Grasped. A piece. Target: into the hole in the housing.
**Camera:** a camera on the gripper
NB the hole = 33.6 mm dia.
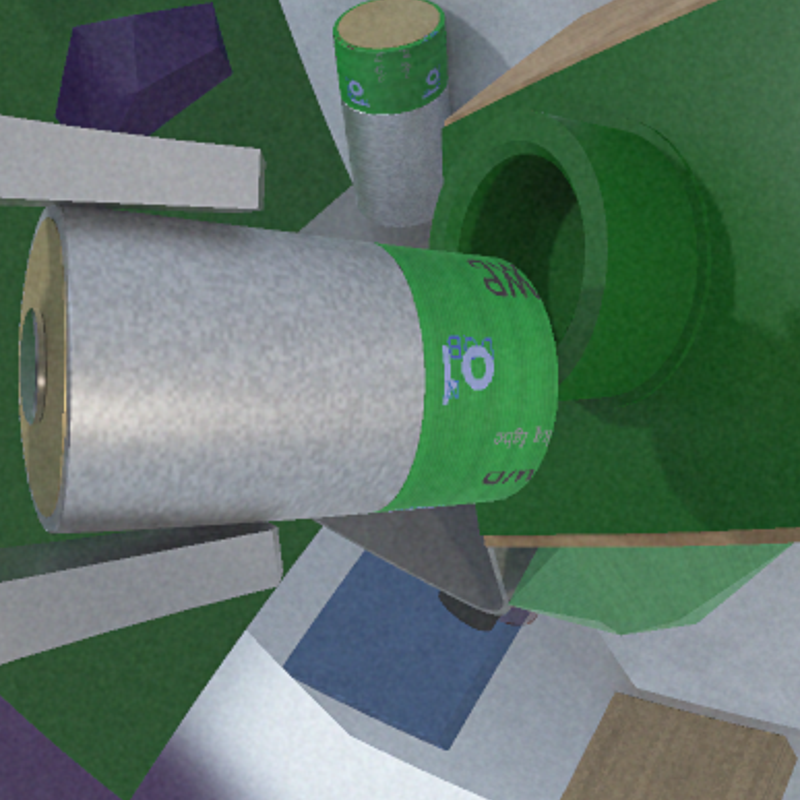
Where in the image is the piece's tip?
(483, 378)

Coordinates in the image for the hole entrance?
(507, 256)

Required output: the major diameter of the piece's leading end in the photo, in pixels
242

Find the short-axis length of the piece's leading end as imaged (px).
140

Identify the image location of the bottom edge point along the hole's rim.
(507, 362)

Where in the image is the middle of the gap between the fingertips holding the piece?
(252, 368)

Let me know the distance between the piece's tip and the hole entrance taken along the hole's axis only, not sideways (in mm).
17.4

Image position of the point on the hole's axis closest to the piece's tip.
(418, 251)

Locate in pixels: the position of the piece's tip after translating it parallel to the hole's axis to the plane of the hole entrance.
(575, 373)

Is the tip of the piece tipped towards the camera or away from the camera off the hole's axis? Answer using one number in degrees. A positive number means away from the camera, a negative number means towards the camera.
-0.8

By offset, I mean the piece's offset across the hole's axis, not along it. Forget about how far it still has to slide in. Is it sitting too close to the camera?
Yes

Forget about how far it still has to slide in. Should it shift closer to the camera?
No

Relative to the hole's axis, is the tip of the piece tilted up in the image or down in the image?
Down
